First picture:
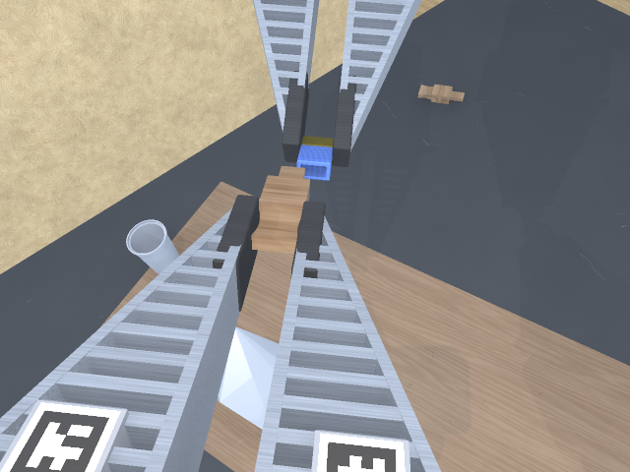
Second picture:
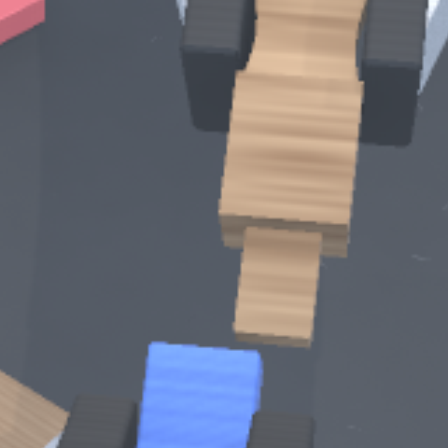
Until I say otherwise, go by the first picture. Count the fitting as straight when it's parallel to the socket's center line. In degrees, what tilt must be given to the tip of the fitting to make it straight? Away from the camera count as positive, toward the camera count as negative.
+2°
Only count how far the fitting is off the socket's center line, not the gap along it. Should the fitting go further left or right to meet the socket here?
right
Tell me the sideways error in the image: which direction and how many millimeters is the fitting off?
Left, 7.4 mm
